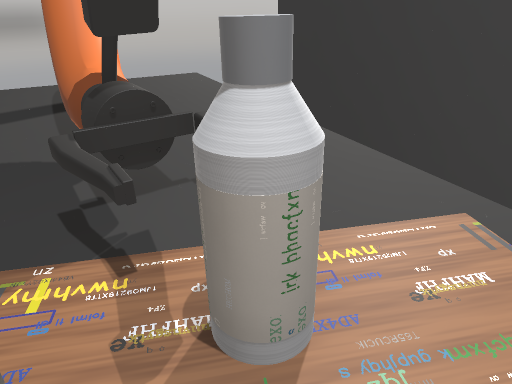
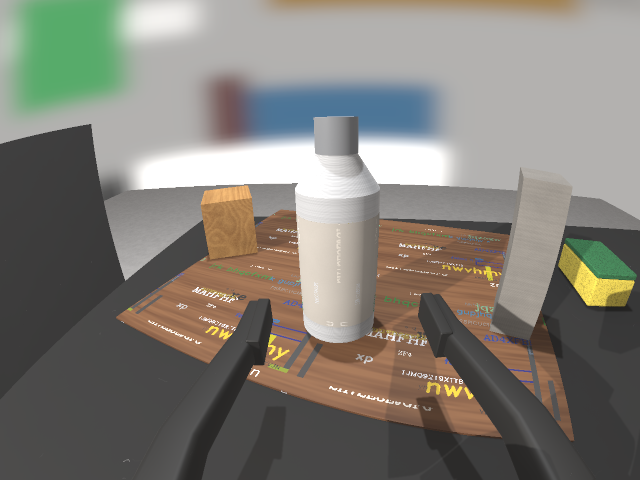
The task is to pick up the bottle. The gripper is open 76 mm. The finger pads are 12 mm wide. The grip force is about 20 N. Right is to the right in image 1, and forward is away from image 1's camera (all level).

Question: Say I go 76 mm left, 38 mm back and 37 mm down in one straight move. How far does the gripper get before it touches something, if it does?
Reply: About 70 mm
